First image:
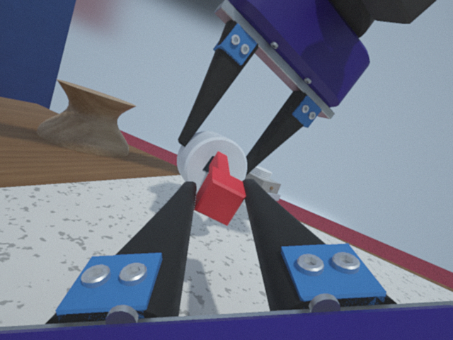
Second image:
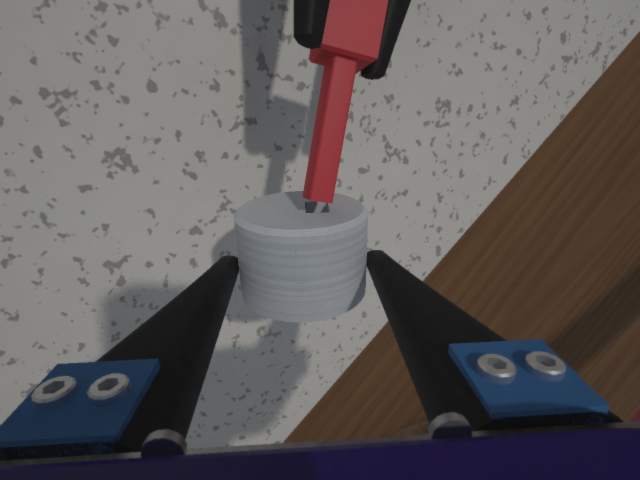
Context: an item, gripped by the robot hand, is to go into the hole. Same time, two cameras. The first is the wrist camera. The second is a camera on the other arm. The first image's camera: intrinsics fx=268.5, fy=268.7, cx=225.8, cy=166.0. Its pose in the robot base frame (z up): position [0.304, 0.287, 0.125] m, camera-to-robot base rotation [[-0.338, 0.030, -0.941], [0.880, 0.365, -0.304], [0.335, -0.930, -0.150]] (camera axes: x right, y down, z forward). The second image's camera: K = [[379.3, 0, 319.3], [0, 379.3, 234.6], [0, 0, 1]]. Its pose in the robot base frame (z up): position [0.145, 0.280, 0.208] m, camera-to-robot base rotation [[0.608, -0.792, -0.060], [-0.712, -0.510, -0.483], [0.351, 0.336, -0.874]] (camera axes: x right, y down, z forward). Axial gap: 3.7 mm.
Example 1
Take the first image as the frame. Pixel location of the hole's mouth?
(211, 166)
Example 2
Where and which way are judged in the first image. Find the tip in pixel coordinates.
(218, 161)
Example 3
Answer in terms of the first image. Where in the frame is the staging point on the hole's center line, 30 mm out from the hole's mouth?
(227, 180)
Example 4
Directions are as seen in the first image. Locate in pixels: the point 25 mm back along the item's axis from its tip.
(218, 175)
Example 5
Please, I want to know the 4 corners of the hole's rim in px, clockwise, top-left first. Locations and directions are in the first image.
(212, 155), (221, 161), (210, 176), (201, 170)
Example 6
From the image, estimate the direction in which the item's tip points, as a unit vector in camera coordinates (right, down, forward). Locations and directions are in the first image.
[-0.04, -0.32, 0.95]
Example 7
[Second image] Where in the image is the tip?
(316, 200)
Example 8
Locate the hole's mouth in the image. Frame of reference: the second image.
(317, 206)
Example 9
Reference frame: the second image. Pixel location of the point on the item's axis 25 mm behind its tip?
(331, 117)
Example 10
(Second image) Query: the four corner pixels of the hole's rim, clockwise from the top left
(304, 201), (327, 201), (330, 212), (305, 213)
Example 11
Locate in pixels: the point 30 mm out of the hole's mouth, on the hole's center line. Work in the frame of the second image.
(315, 109)
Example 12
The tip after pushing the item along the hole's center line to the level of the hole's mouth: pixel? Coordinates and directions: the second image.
(317, 211)
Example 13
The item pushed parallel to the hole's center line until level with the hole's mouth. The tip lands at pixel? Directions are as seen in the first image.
(216, 159)
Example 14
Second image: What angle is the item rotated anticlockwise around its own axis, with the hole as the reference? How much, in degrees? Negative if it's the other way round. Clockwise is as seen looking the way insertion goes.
9
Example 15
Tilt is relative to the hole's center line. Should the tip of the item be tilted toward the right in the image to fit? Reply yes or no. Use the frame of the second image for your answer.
yes
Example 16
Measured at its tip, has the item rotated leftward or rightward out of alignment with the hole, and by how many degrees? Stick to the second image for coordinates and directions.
Leftward, 11°
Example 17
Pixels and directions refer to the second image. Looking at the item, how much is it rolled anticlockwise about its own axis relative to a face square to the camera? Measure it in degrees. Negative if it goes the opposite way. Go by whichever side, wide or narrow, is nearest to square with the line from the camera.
13
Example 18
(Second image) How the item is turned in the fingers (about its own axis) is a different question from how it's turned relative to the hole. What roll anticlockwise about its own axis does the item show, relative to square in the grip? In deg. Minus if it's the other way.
-31
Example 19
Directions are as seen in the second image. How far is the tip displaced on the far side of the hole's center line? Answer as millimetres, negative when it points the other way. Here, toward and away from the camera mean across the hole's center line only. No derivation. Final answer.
-5.0
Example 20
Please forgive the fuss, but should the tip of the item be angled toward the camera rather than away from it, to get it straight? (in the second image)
No
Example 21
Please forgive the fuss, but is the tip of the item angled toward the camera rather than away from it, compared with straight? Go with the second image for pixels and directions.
Yes
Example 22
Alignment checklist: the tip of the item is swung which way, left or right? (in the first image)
right
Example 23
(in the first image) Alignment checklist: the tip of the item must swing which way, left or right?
left
